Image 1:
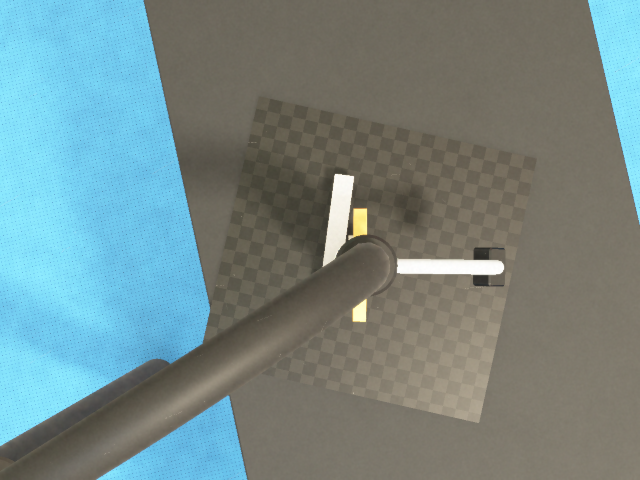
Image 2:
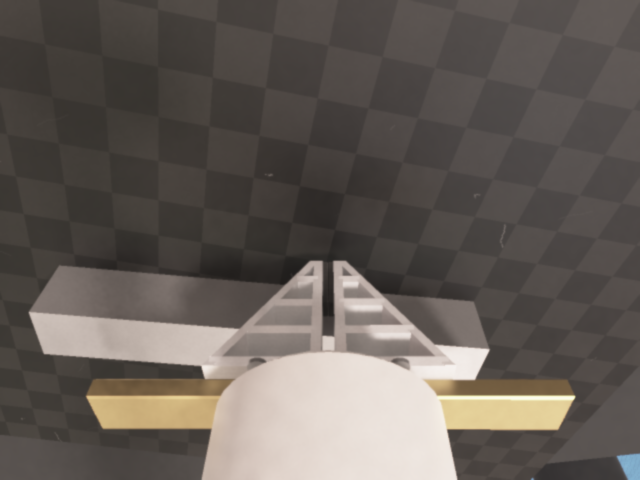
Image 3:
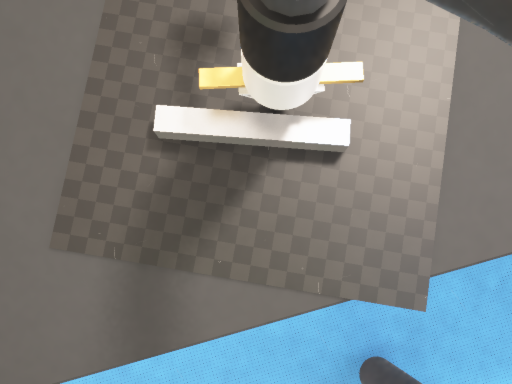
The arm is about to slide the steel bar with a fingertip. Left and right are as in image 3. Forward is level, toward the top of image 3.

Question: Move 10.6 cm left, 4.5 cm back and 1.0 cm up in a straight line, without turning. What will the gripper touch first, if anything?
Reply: The steel bar
